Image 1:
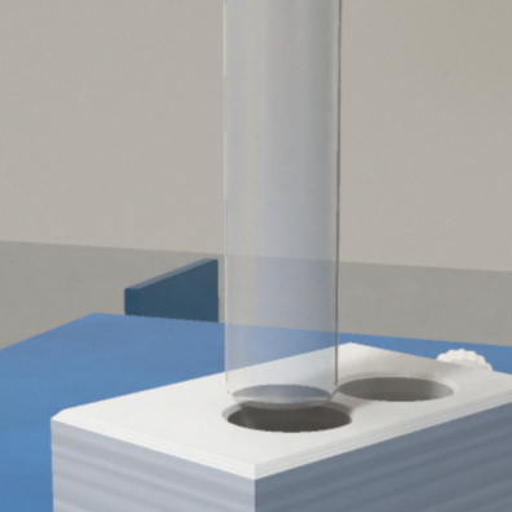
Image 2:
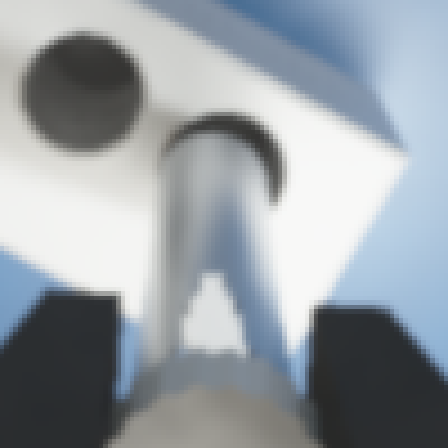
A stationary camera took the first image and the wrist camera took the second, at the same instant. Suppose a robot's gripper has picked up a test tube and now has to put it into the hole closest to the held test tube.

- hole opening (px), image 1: x=289, y=414
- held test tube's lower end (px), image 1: x=281, y=396
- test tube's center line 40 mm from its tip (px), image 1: x=282, y=85
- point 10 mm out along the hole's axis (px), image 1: x=289, y=338
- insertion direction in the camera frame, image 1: [0.01, 0.98, 0.22]
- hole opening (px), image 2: x=223, y=172
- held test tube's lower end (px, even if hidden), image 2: x=211, y=186
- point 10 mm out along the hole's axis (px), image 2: x=224, y=188
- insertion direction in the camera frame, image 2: [0.00, -0.20, 0.98]
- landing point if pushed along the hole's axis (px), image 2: x=211, y=183
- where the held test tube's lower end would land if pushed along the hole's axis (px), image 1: x=281, y=410
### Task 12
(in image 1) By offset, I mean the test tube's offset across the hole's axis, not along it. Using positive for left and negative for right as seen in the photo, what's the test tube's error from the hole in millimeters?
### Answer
+1.1 mm
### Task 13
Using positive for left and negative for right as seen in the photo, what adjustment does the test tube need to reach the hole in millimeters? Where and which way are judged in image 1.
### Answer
-1.1 mm
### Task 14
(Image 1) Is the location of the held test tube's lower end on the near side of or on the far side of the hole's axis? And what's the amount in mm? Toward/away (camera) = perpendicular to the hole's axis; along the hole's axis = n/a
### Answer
far side, 2.0 mm
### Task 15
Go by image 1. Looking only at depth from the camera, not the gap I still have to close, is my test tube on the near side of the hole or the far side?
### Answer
It's on the far side.
